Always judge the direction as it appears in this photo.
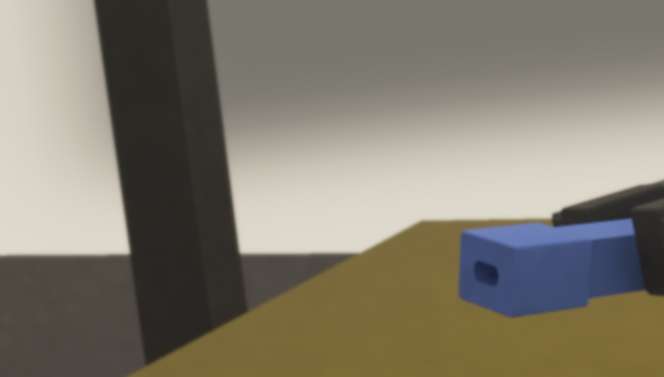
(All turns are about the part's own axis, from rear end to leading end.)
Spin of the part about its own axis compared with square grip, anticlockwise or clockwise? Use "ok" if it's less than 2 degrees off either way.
clockwise
